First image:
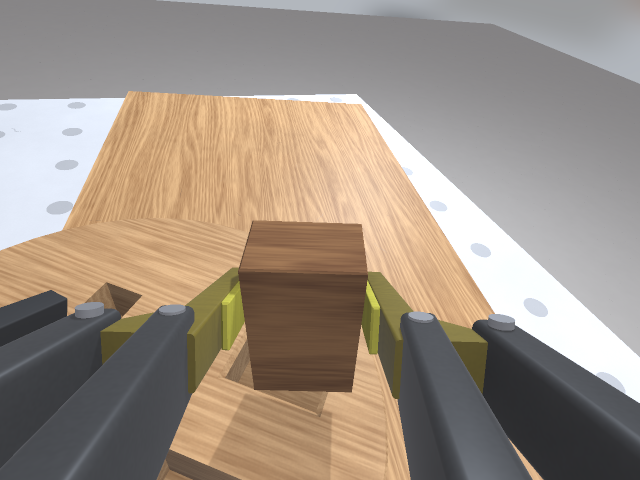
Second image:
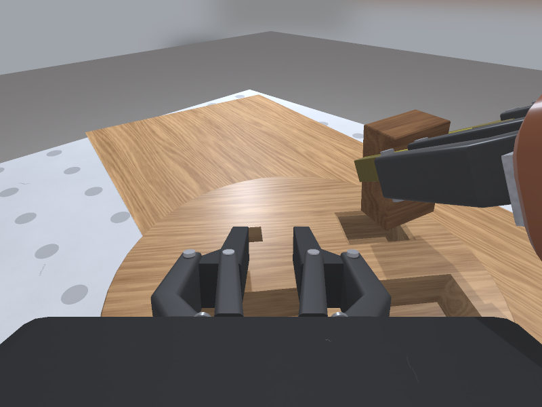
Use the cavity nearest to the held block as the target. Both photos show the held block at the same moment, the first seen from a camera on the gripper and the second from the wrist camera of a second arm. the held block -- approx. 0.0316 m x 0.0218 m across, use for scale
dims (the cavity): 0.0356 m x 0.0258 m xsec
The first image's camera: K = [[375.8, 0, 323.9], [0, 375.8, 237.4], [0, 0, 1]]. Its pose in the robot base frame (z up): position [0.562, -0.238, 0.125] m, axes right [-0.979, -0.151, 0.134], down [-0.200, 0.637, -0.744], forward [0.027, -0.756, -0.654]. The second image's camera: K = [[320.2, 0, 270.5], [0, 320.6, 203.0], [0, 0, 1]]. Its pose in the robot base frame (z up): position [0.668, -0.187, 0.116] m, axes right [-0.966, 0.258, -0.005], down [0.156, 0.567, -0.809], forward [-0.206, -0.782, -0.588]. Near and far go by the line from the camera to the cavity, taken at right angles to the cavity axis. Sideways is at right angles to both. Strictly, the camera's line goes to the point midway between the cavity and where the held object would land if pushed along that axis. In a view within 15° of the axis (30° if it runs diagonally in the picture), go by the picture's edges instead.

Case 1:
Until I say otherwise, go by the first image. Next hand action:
Tilt the held block's tail end 6° right and 4° toward the camera, pivoting on its leading end. Twist it 17° clockwise, as seen from its tail end. Move the held block 8 mm left and 7 mm away from the camera. Then slide it straight in.
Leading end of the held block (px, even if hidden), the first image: (304, 362)
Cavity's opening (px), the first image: (283, 362)
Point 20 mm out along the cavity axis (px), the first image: (286, 331)
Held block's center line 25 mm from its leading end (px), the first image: (305, 313)
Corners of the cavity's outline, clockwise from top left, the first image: (255, 321), (336, 350), (316, 410), (224, 375)
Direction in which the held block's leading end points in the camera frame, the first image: [-0.03, 0.80, 0.60]
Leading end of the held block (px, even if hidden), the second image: (396, 211)
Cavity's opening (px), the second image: (372, 225)
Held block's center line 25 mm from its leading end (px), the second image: (400, 172)
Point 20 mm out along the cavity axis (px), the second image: (379, 198)
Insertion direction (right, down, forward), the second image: [0.00, 0.81, 0.59]
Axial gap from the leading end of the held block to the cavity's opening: 13 mm
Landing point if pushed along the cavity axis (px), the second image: (391, 229)
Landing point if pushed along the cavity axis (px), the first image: (301, 381)
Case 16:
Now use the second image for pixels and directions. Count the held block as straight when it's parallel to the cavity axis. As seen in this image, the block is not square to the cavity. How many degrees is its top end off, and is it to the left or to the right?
7 degrees, to the left
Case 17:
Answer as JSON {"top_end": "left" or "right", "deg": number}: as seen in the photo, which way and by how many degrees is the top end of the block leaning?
{"top_end": "left", "deg": 7}
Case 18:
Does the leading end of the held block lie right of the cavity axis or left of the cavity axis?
Right
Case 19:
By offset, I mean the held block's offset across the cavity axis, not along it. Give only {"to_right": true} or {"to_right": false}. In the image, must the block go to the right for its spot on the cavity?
{"to_right": false}
